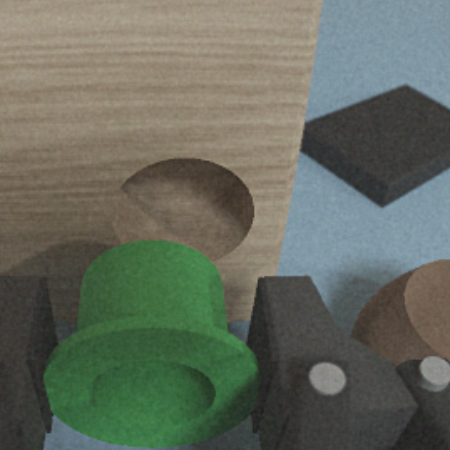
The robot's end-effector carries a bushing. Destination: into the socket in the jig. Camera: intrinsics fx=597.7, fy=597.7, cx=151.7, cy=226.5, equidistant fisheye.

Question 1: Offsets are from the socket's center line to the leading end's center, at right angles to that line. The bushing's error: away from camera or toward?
Away from the camera.

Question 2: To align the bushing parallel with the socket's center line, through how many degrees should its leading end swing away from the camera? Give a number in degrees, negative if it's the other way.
0

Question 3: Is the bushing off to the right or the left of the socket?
It's off to the left.
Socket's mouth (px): (183, 217)
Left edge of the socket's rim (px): (111, 219)
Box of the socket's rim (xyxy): [111, 158, 254, 267]
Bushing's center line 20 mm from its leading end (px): (152, 389)
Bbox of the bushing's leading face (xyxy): [81, 240, 222, 335]
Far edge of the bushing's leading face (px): (154, 336)
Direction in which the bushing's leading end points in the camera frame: [0.00, -0.66, 0.75]

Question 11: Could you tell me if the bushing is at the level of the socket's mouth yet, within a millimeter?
No
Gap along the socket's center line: 9 mm
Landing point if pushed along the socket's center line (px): (152, 257)
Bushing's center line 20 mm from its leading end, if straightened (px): (152, 389)
